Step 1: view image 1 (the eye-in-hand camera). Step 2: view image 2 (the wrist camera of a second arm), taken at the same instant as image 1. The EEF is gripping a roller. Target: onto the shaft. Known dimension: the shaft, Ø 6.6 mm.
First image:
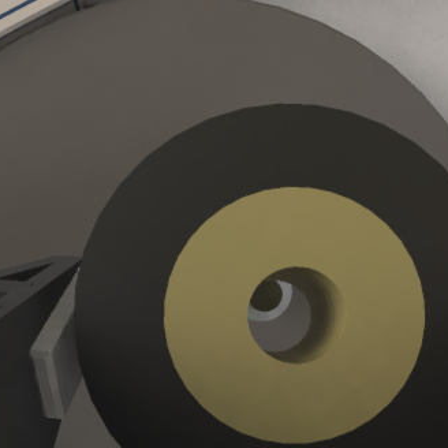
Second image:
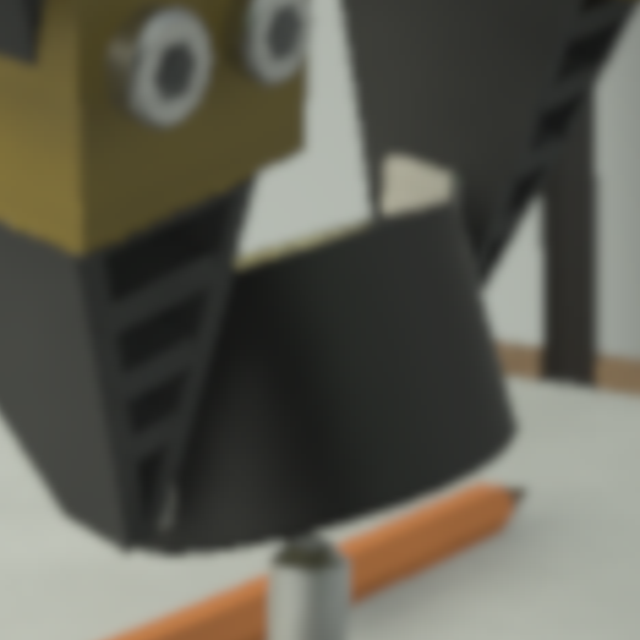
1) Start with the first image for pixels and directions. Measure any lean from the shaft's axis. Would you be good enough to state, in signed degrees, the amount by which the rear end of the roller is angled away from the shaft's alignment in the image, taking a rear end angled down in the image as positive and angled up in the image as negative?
-13.7°

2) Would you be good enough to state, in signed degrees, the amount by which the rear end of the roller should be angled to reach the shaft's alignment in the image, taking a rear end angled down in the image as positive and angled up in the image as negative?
+13.7°
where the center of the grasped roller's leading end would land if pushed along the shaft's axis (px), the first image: [264, 306]
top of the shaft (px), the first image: [265, 295]
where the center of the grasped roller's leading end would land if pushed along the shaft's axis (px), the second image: [321, 545]
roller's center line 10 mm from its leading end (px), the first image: [284, 315]

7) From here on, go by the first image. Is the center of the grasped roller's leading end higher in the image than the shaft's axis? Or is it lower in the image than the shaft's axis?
lower

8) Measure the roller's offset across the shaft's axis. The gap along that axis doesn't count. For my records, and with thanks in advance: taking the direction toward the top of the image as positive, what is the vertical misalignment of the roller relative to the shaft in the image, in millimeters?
-1.3 mm
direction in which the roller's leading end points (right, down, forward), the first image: [-0.10, 0.37, 0.92]
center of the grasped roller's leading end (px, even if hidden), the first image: [274, 316]
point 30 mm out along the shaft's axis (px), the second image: [302, 165]
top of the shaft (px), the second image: [309, 542]

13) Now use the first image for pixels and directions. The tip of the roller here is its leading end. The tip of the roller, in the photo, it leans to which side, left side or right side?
right

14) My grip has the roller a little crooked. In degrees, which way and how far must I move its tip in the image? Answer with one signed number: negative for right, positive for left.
7.6°
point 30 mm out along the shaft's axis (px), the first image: [362, 381]
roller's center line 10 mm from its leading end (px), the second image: [286, 367]
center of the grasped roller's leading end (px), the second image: [321, 488]
